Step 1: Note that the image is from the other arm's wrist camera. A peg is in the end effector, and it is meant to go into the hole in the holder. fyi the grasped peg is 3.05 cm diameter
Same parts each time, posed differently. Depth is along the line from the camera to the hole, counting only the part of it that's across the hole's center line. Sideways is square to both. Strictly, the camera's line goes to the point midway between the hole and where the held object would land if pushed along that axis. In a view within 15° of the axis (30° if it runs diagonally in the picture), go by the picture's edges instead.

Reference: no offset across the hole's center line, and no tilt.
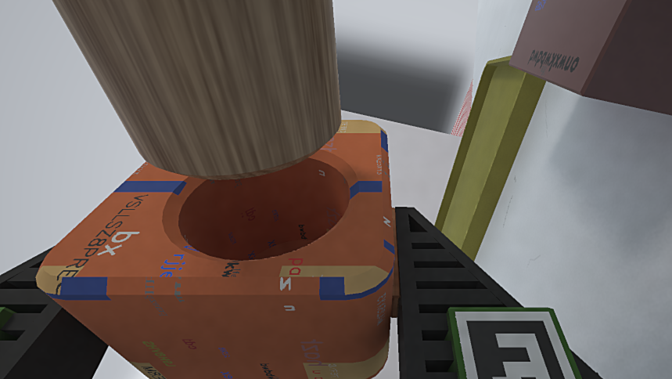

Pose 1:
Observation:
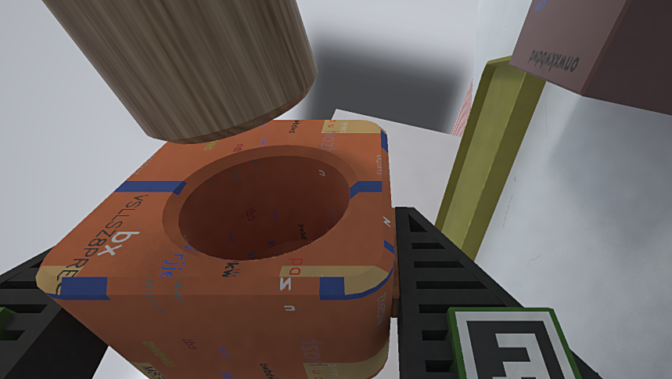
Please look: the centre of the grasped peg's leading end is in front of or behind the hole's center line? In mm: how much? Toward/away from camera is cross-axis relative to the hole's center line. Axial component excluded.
Behind, 8.2 mm
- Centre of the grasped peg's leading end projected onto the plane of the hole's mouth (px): (258, 169)
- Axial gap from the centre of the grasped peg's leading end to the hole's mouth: 13.6 mm

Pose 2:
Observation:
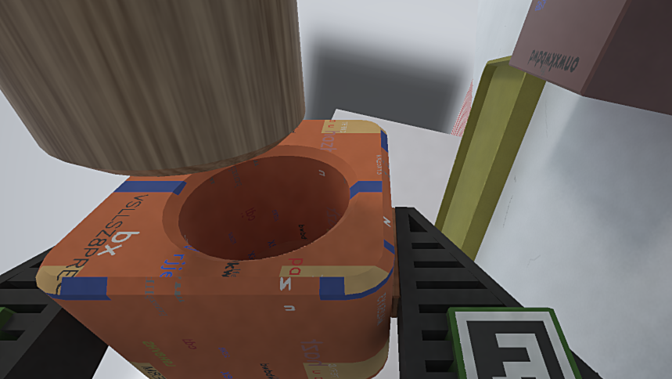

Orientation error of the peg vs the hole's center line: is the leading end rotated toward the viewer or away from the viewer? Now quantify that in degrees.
0°

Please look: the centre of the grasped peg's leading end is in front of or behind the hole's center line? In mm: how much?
In front, 4.1 mm
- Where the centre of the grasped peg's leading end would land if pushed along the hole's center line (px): (230, 214)
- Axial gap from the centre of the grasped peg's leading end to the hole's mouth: 16.3 mm

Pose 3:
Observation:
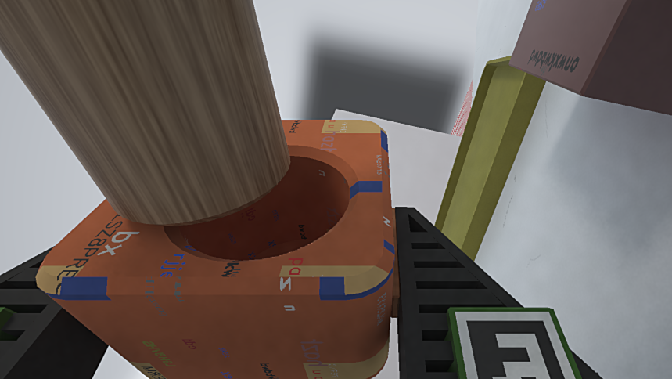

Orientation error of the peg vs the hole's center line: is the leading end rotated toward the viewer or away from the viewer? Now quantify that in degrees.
Toward, 4°

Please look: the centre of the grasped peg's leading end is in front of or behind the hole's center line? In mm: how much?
Behind, 6.3 mm
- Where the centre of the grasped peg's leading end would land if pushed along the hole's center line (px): (214, 185)
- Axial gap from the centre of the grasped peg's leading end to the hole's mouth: 1.1 mm

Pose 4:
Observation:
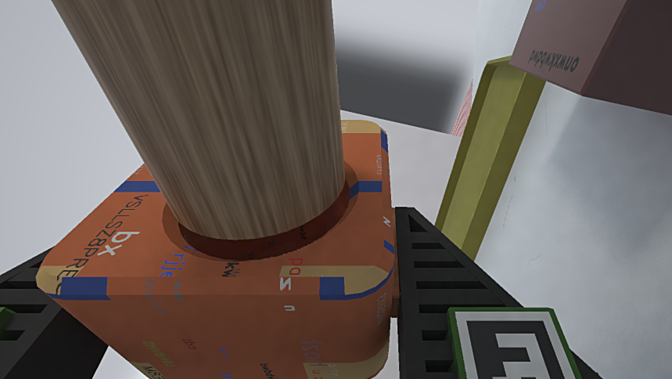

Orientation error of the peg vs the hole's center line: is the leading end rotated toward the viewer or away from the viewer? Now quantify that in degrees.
0°

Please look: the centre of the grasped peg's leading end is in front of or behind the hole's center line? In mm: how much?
Behind, 0.1 mm
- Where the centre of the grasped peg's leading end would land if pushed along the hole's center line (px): (265, 189)
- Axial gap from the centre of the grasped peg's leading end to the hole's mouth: 0.2 mm

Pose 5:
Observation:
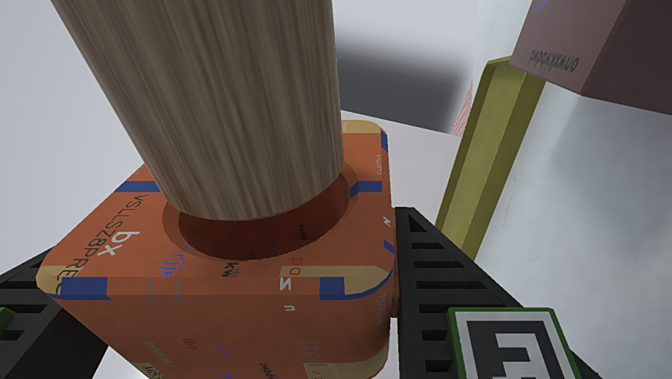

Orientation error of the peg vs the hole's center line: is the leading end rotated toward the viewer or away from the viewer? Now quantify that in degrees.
0°

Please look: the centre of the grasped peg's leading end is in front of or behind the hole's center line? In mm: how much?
0.0 mm
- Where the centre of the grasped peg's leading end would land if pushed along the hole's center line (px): (266, 190)
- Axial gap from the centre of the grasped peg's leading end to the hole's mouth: 4.2 mm
